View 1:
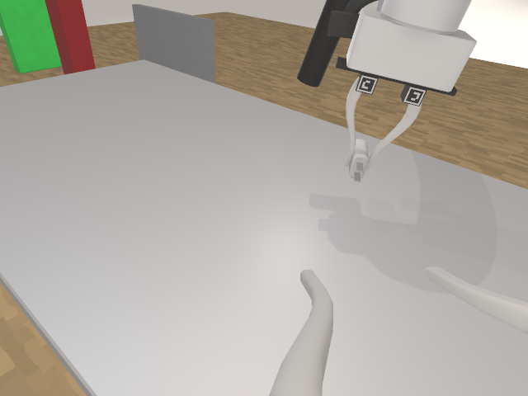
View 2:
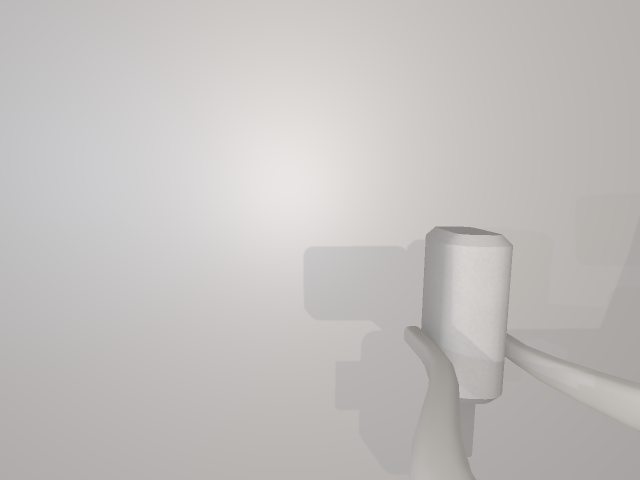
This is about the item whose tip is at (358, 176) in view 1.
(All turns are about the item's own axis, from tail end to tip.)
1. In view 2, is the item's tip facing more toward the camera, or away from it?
away

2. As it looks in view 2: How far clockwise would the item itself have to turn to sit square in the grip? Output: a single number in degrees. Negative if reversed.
-7.3
